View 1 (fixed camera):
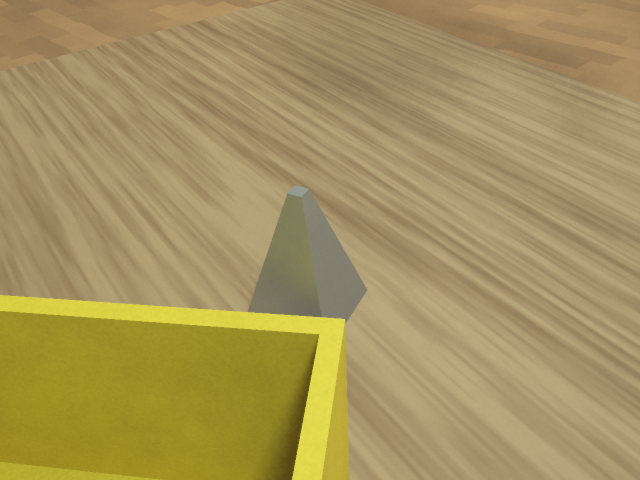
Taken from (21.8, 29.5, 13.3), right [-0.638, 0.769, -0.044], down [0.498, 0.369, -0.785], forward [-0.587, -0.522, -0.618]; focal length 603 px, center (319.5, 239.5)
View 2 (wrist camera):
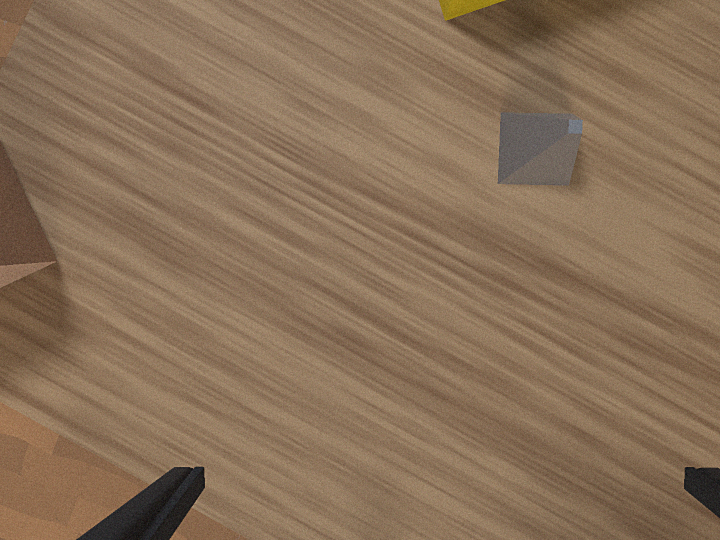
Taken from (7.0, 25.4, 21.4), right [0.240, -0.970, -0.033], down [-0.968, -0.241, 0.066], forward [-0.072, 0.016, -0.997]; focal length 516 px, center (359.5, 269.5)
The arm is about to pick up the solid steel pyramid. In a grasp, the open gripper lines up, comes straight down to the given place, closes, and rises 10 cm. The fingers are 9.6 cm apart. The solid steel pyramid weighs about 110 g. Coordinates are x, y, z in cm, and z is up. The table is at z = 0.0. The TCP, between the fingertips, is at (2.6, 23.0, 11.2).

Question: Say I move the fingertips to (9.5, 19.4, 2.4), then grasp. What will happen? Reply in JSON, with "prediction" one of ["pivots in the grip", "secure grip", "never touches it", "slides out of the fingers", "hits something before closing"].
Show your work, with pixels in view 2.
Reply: Open fingertips: (421, 211) and (689, 206)
Their height above the table: 2.4 cm
Way in: clear.
Between the pads: nothing. They close 1.5 cm to the side of it.
Answer: {"prediction": "never touches it"}

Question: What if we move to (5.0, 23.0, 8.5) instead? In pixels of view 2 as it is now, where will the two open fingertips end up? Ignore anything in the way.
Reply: (261, 339) and (645, 336)
